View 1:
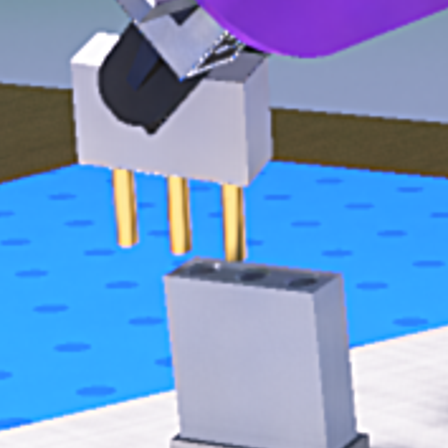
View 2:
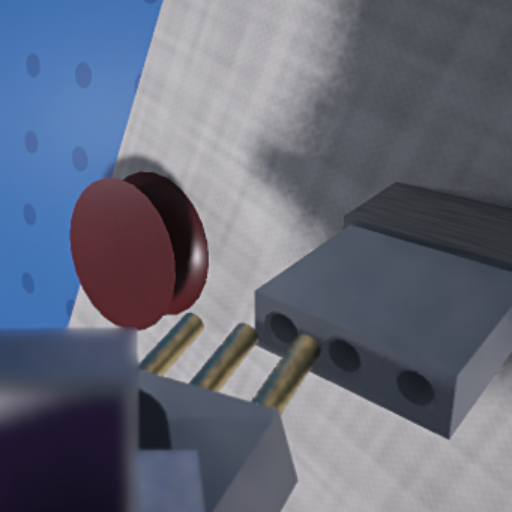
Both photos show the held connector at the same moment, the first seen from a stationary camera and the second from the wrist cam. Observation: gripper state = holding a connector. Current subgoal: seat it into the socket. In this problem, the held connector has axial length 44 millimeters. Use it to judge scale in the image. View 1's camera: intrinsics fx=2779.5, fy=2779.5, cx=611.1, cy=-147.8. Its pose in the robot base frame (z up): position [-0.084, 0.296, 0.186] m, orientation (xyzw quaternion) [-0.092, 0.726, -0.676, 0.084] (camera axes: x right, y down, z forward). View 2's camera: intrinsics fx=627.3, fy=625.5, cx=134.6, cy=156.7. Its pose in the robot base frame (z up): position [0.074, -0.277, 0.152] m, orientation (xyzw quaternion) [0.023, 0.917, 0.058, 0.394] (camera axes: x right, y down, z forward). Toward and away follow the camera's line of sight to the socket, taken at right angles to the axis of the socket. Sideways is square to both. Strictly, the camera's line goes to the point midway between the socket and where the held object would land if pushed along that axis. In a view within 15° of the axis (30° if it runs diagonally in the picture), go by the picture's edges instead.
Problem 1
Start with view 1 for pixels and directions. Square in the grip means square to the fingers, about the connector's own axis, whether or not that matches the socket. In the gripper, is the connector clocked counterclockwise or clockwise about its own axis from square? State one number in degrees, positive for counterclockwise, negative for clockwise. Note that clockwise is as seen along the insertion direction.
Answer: 11
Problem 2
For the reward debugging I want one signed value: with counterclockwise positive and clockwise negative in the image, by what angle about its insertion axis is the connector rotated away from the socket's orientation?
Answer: 10°
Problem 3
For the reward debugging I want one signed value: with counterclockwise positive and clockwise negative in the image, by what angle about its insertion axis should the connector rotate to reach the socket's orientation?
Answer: -10°
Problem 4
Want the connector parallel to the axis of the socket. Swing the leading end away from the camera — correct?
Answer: no
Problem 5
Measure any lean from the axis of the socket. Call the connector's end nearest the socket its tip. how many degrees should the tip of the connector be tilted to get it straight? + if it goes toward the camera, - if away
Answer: +10°
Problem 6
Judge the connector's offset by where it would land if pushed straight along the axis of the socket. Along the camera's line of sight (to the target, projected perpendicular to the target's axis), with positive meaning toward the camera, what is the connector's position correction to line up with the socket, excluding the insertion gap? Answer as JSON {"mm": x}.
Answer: {"mm": 9.1}
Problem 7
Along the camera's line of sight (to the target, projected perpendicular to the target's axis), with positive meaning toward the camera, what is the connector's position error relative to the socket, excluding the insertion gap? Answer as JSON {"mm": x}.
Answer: {"mm": -9.1}
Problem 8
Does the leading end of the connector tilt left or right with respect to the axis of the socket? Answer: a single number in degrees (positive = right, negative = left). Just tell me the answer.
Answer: -2
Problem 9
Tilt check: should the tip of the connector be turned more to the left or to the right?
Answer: right
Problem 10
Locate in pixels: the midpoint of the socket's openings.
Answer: [252, 274]
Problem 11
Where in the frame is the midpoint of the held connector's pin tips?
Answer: [181, 248]
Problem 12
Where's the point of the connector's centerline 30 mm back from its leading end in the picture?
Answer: [173, 119]
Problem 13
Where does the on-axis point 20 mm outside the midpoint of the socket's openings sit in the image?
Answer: [243, 181]
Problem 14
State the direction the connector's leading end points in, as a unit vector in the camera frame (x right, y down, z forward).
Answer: [0.00, 0.93, 0.38]
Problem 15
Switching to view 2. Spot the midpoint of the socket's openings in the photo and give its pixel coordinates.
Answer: [342, 358]
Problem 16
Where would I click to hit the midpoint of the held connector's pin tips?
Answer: [247, 333]
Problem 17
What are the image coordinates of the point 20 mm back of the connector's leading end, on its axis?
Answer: [187, 408]
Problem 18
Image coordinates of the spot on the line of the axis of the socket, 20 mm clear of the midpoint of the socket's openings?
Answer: [273, 422]
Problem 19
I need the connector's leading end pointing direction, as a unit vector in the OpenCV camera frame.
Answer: [0.60, -0.41, 0.68]
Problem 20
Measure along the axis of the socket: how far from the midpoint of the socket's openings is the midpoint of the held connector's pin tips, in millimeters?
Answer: 4.1 mm
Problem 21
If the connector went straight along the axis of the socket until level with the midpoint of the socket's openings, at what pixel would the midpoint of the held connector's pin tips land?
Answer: [260, 323]
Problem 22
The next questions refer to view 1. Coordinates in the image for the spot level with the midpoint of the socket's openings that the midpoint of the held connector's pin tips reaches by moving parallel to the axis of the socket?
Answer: [183, 267]
